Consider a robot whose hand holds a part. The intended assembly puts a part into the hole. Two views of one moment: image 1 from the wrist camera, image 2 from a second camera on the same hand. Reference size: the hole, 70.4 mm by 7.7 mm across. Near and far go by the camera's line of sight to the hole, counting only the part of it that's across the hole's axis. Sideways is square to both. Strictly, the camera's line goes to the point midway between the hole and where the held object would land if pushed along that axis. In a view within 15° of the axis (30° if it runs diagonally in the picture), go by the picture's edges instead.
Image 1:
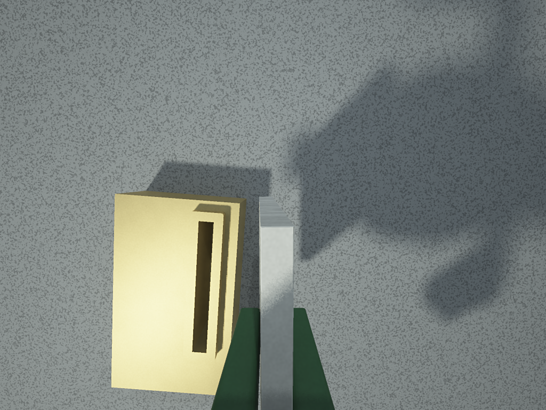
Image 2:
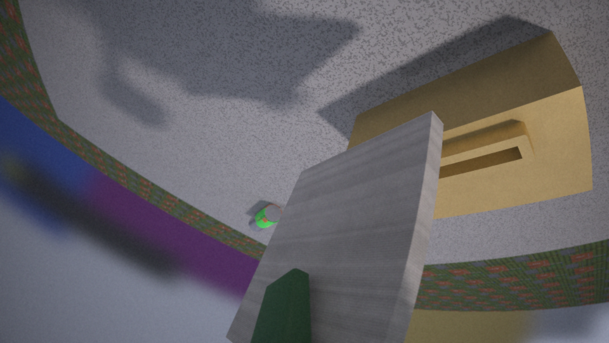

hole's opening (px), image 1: (202, 288)
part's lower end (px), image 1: (265, 267)
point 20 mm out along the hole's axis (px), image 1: (190, 307)
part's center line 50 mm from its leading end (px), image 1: (270, 322)
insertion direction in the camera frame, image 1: [0.01, -0.10, 1.00]
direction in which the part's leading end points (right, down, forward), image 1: [-0.06, -0.10, 0.99]
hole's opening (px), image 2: (439, 173)
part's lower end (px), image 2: (359, 151)
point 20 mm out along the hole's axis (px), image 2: (435, 217)
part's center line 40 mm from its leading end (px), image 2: (323, 252)
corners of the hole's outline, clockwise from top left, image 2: (369, 184), (517, 146), (522, 158), (379, 192)
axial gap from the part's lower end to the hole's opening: 7 mm
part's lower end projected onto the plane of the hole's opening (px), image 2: (362, 138)
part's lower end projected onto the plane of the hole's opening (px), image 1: (266, 262)
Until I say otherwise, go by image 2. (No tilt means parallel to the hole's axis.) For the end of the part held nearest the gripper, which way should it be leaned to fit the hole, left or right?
right
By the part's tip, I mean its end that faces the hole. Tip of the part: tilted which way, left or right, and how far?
2° to the right
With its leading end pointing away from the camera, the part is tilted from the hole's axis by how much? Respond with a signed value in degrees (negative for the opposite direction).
3
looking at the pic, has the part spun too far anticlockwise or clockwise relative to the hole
anticlockwise
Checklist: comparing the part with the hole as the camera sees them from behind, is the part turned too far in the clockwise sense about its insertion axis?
No
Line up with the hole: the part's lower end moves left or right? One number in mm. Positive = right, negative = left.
33
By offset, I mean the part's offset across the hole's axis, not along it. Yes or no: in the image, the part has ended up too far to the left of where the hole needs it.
Yes
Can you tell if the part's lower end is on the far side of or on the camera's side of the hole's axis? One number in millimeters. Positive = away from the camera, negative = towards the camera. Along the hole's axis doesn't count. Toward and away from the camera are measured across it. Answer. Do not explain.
-15
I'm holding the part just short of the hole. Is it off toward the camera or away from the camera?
It's off toward the camera.
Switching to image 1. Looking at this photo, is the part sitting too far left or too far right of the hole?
It's sitting too far right.
